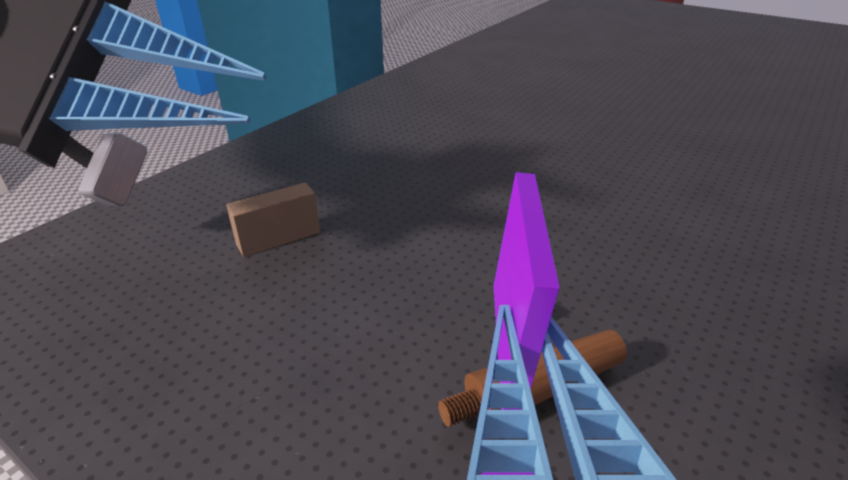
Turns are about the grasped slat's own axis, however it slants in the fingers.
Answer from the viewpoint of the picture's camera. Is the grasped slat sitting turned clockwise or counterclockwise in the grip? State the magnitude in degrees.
Clockwise, 5 deg

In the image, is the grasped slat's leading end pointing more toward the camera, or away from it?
Away
